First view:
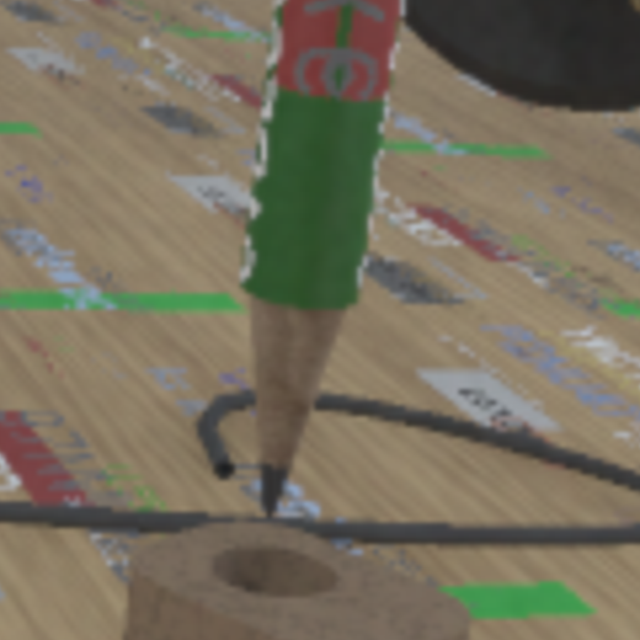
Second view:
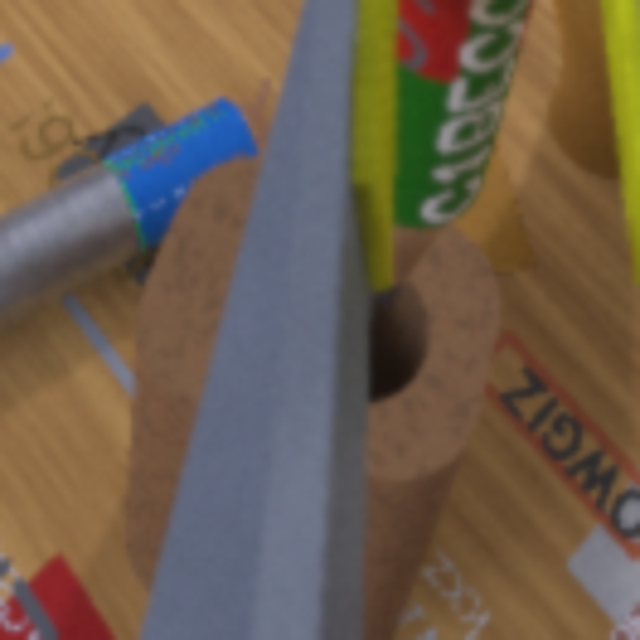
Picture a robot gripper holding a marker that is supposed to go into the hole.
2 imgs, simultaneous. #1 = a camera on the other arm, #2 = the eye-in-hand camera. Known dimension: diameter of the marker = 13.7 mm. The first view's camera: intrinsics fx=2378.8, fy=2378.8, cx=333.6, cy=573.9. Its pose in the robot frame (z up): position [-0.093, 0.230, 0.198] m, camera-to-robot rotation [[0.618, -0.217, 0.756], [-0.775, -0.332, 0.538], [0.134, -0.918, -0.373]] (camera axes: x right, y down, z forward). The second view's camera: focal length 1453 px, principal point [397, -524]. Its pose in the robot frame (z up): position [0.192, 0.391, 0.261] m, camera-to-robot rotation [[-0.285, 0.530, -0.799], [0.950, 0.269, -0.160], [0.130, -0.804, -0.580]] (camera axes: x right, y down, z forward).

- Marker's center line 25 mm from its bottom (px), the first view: [296, 310]
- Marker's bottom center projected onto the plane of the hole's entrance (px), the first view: [261, 567]
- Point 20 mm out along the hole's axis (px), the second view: [384, 236]

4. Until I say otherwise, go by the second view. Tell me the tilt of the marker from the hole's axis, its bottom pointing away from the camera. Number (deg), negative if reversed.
-1

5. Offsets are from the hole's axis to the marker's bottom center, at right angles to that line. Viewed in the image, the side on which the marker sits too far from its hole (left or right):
Right
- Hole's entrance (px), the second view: [361, 327]
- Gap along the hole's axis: 6.9 mm
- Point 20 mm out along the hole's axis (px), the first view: [295, 411]
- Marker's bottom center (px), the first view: [269, 513]
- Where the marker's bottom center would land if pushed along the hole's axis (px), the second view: [375, 329]
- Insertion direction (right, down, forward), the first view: [-0.13, 0.92, 0.37]
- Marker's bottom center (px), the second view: [383, 299]
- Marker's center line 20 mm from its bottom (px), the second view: [406, 199]
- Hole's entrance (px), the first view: [273, 571]

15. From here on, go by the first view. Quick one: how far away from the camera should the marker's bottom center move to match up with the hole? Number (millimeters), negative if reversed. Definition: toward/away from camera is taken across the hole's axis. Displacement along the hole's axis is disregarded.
-0.6
